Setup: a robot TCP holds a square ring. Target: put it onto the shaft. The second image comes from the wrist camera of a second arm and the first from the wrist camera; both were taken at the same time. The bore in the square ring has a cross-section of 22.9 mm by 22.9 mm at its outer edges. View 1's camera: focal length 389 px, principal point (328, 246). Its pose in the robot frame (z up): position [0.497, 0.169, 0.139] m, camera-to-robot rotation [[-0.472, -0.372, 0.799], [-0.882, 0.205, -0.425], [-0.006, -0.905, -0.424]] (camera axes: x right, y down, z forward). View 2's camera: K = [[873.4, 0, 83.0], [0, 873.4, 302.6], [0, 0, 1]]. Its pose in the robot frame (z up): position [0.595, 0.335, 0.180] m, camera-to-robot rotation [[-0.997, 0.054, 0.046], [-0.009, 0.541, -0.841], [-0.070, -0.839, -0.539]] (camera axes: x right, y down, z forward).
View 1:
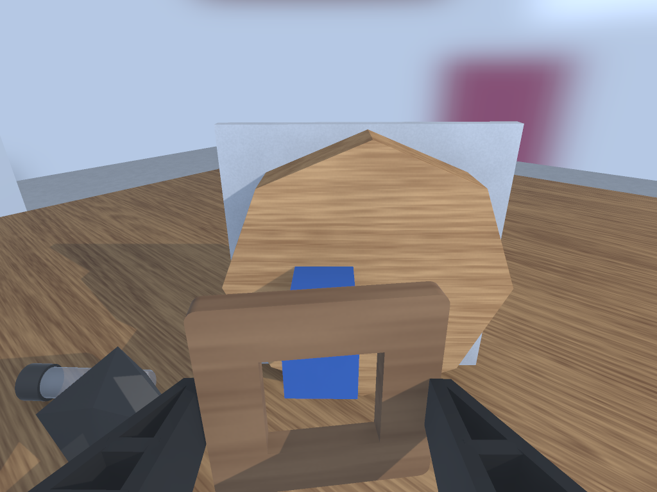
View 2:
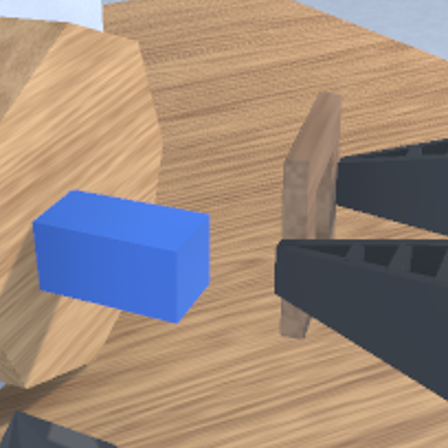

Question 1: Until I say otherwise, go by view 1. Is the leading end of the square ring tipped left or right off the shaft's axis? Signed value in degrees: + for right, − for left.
-7.1

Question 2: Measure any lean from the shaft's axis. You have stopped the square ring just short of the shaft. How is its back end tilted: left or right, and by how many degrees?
Right, 7.1°

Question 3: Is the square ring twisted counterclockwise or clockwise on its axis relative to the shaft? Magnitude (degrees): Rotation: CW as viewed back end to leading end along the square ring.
Counterclockwise, 0.3°

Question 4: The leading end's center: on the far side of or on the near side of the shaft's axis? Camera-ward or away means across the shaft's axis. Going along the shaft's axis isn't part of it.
Near side

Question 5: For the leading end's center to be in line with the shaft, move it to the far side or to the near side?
Far side

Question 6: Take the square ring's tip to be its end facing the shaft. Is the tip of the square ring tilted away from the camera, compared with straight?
Yes

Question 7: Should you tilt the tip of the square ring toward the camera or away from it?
toward

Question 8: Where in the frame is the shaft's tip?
(320, 370)

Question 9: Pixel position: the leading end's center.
(320, 385)

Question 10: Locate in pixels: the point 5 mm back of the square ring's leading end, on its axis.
(323, 404)

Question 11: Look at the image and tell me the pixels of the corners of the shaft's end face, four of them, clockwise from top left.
(280, 339), (359, 340), (357, 399), (284, 398)

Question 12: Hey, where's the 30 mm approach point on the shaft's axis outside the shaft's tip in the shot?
(315, 466)

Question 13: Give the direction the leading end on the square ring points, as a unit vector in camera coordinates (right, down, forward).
[-0.11, -0.39, 0.92]

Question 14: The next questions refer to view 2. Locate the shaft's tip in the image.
(193, 268)

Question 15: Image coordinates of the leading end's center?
(300, 211)

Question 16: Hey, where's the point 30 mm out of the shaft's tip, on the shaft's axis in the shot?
(301, 291)

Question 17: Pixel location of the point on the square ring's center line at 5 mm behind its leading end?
(321, 213)

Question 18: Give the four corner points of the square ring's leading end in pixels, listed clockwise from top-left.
(320, 89), (314, 248), (279, 340), (282, 162)

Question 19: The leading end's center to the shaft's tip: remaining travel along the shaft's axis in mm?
27.8 mm

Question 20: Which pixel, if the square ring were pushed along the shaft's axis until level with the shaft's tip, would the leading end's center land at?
(195, 193)

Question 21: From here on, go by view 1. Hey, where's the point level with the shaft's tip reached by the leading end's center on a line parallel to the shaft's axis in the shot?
(324, 308)

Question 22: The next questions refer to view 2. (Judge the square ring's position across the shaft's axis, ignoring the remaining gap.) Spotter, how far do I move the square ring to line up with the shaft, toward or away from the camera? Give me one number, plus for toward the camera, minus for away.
-9.9 mm

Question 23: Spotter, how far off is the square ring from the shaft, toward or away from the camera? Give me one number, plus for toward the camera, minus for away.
+9.9 mm
